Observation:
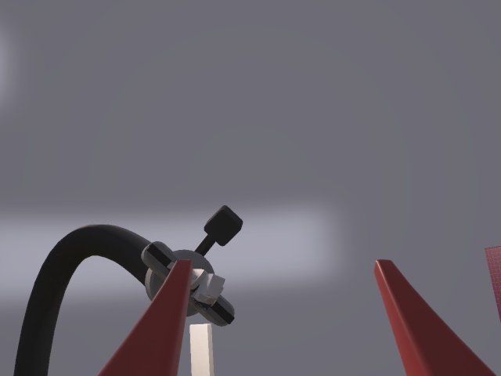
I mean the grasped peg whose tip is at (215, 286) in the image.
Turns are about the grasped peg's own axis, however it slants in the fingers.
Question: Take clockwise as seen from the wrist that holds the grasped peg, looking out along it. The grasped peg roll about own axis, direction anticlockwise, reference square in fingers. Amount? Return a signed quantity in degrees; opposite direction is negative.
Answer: -19
